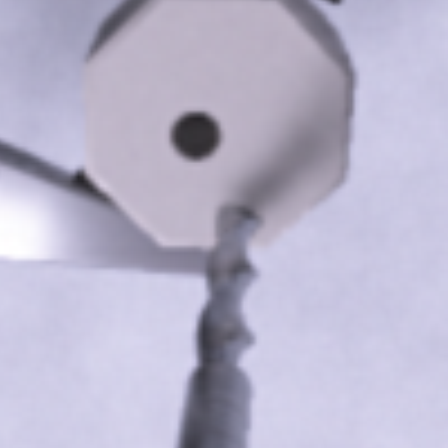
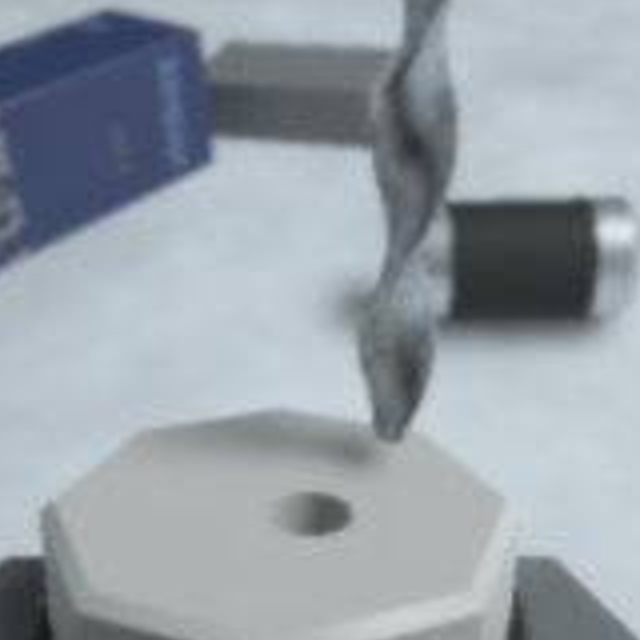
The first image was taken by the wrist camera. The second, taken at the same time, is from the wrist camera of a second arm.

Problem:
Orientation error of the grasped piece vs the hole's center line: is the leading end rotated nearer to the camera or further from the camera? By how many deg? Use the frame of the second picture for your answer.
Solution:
3° further

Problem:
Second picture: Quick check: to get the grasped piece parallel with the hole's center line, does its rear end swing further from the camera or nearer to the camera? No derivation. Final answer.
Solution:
Further

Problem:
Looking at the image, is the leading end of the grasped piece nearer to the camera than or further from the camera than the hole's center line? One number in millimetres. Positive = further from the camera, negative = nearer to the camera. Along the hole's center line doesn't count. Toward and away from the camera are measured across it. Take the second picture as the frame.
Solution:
8.8

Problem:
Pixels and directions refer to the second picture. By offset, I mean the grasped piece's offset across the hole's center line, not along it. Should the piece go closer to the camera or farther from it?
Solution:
Closer

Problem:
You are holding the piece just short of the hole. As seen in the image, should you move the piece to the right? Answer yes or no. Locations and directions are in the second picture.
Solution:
No
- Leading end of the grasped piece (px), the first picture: (240, 216)
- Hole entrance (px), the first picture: (195, 136)
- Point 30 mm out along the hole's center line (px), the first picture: (190, 236)
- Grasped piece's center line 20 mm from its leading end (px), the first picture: (231, 290)
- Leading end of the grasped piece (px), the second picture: (389, 425)
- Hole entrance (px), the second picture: (309, 513)
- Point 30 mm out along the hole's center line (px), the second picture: (316, 41)
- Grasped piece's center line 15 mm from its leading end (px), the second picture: (406, 229)
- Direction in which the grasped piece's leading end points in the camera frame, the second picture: [-0.03, 0.89, 0.45]
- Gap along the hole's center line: 2.7 mm
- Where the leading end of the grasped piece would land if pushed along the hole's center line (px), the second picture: (387, 457)
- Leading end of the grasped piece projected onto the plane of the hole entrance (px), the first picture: (240, 208)
